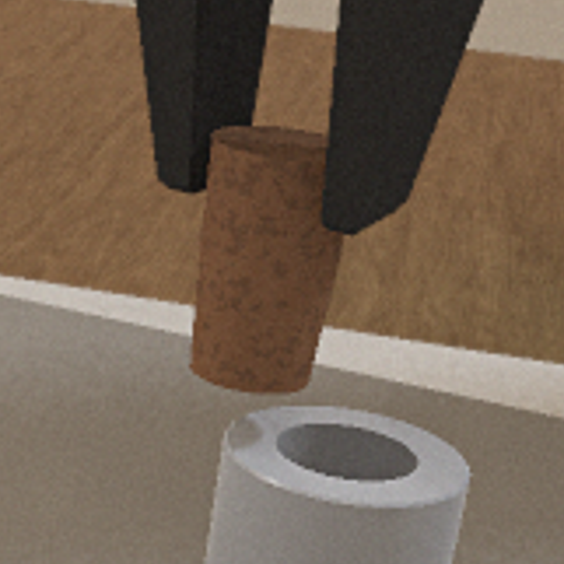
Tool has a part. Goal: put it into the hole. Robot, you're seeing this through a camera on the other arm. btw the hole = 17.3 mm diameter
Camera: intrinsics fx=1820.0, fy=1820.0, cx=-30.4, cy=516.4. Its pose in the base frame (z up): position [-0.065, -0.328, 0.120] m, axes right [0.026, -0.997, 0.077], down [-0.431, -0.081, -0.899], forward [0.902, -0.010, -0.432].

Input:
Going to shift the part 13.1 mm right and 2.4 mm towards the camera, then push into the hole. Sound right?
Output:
Yes. It's already straight, so go ahead.
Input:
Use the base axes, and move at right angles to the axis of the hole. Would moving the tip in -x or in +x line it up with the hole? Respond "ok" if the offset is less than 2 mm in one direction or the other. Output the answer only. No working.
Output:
-x
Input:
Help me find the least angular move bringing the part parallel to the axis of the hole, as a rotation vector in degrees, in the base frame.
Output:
[-1, -1, 0]
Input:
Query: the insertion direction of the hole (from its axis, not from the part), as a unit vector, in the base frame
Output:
[0.00, 0.00, -1.00]
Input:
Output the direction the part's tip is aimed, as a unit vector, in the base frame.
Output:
[-0.01, 0.01, -1.00]
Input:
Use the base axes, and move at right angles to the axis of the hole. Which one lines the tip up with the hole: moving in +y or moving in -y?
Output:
-y
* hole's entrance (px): (346, 451)
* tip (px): (249, 372)
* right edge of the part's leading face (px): (308, 382)
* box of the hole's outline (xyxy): [275, 423, 418, 481]
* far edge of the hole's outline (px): (349, 425)
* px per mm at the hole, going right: 8.4
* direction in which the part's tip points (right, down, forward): [-0.09, 0.90, 0.42]
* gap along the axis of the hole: 7.3 mm
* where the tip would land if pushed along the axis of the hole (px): (240, 427)
